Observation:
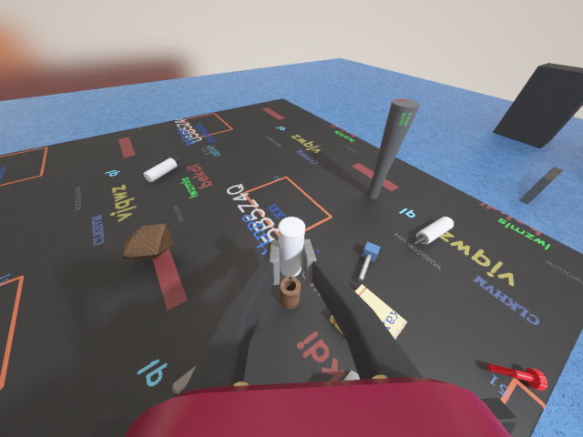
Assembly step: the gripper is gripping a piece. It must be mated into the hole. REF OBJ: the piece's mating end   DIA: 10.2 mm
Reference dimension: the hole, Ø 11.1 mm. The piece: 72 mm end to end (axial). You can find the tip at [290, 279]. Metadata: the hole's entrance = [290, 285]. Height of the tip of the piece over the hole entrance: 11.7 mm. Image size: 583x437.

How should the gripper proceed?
It's lined up and straight, so push it straight in.
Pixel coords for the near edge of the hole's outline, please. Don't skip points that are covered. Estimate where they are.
[290, 291]
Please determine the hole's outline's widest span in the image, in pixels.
12
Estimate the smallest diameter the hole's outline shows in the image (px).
11
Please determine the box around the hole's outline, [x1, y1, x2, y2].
[284, 280, 296, 291]
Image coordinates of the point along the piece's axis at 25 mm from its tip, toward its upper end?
[290, 263]
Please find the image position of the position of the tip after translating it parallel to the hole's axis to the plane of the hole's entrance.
[290, 285]
